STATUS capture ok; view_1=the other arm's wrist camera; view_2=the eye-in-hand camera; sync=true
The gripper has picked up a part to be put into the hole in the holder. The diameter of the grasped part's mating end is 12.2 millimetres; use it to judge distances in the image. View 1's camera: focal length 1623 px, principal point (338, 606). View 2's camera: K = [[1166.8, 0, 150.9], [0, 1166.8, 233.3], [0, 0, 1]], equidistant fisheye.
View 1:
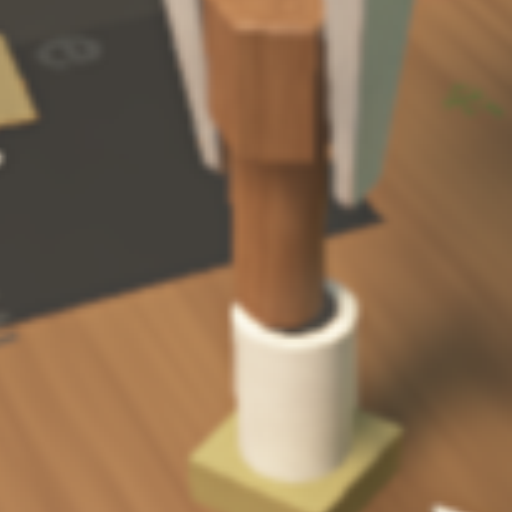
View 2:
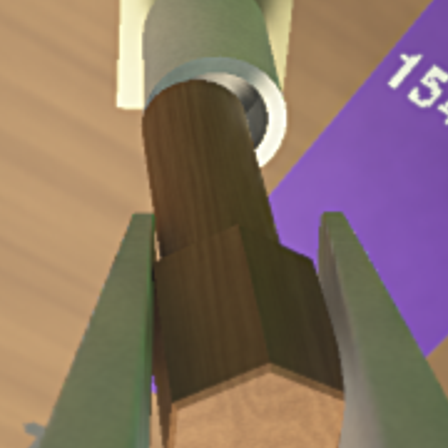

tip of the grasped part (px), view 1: (279, 297)
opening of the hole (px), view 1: (294, 308)
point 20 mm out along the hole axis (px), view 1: (293, 182)
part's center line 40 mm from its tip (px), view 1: (279, 45)
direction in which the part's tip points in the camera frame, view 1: [-0.03, 0.58, 0.81]
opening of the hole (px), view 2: (214, 121)
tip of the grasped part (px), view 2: (193, 124)
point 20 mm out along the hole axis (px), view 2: (225, 214)
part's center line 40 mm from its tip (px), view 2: (245, 373)
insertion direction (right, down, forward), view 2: [-0.01, -0.56, 0.83]
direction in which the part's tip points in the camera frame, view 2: [-0.09, -0.63, 0.77]
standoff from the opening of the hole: 0.9 mm
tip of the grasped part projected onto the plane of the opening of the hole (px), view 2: (193, 120)
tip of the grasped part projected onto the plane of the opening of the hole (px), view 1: (279, 302)
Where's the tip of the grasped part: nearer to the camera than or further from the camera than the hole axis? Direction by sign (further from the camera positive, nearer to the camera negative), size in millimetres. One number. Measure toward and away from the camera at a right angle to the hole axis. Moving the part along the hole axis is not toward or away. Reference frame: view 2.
-0.4
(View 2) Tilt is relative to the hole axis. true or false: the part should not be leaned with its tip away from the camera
false
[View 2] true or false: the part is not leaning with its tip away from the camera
true
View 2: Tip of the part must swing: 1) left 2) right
2
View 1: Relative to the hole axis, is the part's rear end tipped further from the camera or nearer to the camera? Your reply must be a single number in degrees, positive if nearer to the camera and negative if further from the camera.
+7
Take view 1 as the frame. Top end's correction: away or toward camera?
away
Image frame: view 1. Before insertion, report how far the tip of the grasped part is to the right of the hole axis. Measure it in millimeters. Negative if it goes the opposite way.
-2.1
